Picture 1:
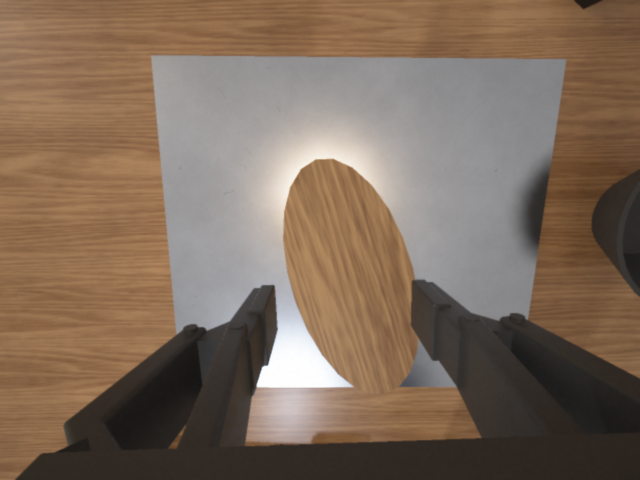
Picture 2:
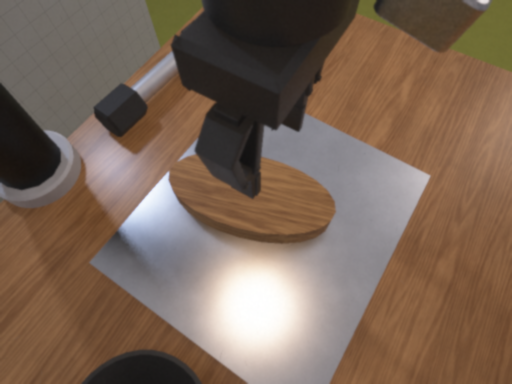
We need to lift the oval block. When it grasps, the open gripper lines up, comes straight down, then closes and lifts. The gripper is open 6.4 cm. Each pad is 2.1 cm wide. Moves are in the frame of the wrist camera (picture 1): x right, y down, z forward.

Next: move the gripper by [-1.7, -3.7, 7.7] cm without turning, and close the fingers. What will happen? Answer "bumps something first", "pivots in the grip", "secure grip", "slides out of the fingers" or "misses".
bumps something first

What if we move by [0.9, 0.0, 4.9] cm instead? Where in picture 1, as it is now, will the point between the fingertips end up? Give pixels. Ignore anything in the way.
[352, 289]

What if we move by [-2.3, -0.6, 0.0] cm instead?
[296, 294]
